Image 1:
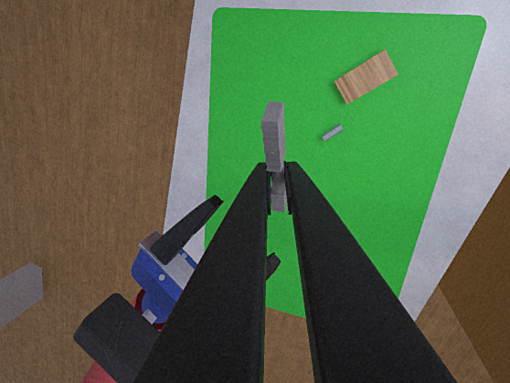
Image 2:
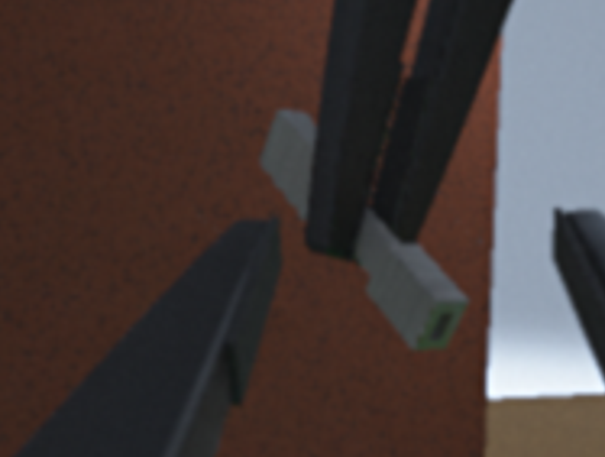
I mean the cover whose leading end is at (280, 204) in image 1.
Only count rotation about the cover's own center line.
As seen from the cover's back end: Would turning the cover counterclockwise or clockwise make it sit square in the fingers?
Counterclockwise
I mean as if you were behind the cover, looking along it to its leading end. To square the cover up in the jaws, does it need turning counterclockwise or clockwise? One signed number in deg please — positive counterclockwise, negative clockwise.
12.4
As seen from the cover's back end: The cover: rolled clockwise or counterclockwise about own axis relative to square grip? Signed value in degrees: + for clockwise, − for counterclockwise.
12.4
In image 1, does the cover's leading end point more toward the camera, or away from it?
Away
